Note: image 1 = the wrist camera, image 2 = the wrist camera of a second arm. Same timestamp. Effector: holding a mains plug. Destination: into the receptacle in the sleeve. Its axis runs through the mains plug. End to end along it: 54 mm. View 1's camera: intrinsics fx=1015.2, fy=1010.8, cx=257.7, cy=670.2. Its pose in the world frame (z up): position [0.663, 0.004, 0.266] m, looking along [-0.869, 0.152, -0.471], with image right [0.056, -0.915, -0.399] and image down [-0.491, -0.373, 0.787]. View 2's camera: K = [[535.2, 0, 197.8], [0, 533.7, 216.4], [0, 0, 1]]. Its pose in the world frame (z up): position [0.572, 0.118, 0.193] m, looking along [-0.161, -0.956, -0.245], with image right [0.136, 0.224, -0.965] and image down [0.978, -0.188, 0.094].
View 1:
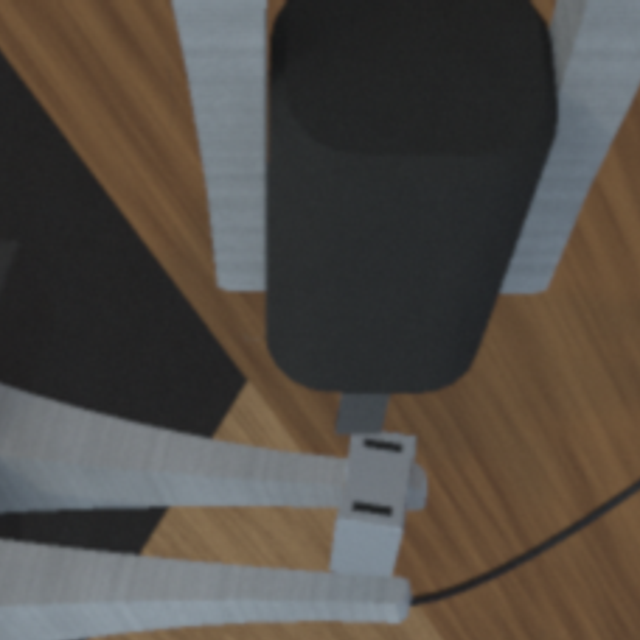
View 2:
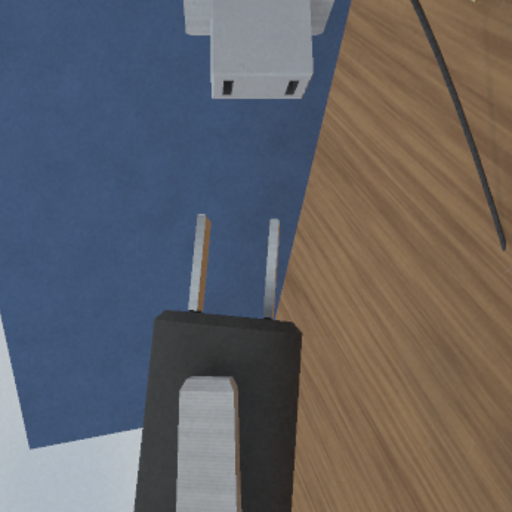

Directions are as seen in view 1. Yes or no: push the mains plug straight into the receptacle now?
No. Tilt the mains plug's tail end 5° away from the viewer, pivoting on its tip. Turn it 10° clockwise, as seen from its tail end. Shift the mains plug 5.2 mm to the right and 4.7 mm away from the viewer. Then slide it straight in.
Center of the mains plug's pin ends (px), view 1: (357, 391)
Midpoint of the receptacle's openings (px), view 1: (377, 476)
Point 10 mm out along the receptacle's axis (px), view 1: (384, 441)
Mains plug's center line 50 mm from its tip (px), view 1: (408, 99)
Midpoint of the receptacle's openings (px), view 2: (259, 87)
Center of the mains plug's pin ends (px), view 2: (239, 218)
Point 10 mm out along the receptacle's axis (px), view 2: (260, 135)
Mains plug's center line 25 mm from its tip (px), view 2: (227, 362)
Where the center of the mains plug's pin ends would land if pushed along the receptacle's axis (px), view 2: (237, 76)
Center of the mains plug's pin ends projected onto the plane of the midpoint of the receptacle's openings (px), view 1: (343, 496)
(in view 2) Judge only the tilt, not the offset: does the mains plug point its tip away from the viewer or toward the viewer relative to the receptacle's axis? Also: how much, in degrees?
Toward, 1°
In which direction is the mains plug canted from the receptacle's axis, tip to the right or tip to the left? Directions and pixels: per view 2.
Right
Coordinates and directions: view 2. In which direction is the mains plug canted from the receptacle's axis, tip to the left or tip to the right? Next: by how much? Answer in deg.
Right, 6°
